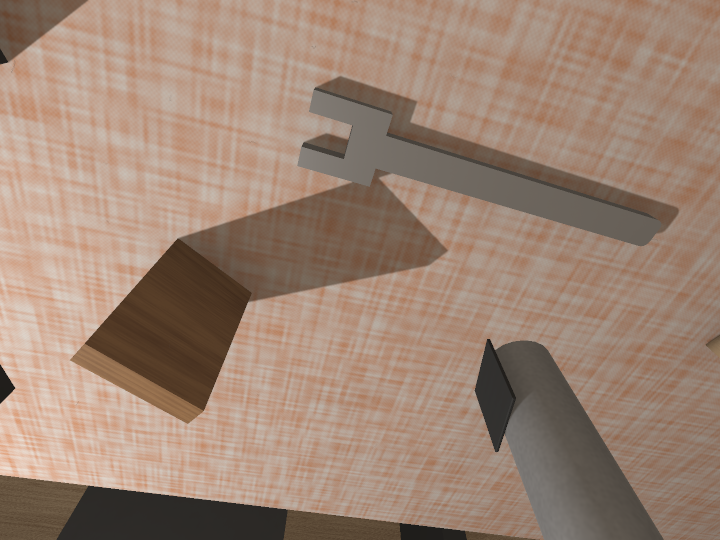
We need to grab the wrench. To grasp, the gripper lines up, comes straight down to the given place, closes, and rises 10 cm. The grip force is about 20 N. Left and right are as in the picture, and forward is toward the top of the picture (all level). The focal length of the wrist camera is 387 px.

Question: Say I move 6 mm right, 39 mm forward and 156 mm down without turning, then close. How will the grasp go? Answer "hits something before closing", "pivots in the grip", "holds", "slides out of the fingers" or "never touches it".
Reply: slides out of the fingers

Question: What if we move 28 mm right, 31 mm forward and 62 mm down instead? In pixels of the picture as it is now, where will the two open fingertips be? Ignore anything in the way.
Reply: [206, 140] and [532, 145]

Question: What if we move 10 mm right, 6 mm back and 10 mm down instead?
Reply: [85, 350] and [504, 353]

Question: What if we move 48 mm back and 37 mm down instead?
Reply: [148, 386] and [430, 388]

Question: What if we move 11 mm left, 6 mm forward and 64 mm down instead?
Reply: [107, 214] and [400, 217]
